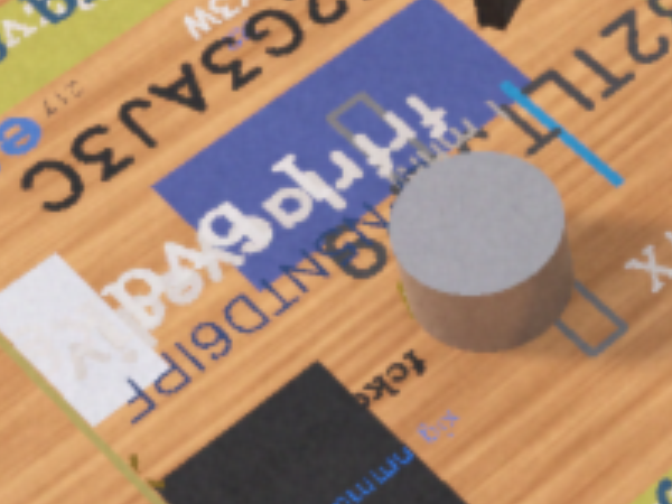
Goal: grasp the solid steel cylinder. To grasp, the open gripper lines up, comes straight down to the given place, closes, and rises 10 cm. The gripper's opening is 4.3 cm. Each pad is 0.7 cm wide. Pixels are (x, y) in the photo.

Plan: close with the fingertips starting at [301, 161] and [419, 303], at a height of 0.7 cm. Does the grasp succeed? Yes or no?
No
